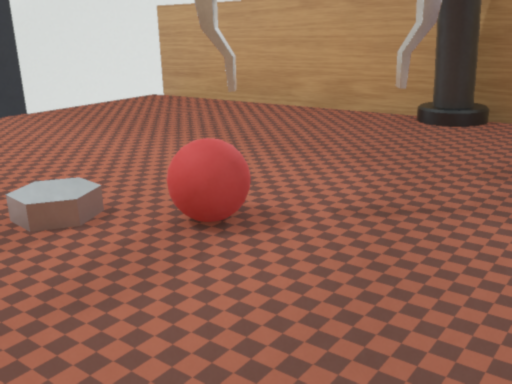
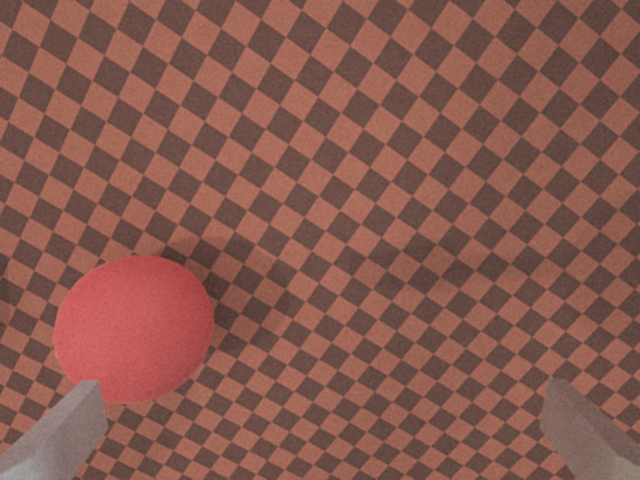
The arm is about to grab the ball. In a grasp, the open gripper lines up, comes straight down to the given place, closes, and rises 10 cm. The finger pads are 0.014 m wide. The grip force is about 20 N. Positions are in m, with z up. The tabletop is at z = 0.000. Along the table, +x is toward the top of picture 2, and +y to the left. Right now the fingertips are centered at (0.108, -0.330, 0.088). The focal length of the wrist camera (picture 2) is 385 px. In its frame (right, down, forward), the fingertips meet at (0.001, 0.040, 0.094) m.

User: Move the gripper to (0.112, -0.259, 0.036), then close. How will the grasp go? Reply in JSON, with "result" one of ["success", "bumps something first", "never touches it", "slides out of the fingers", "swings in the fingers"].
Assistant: {"result": "success"}

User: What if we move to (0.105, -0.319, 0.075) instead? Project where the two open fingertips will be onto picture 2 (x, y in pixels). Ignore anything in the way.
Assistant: (90, 382) and (475, 381)

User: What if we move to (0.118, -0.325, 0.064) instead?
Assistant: (125, 321) and (486, 319)

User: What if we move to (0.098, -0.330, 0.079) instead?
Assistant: (127, 411) and (518, 410)

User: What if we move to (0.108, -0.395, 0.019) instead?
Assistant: (347, 291) and (606, 289)

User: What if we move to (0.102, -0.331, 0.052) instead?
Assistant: (165, 344) and (482, 343)

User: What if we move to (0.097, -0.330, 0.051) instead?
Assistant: (167, 356) and (478, 355)

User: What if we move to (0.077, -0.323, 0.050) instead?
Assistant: (154, 403) and (450, 402)
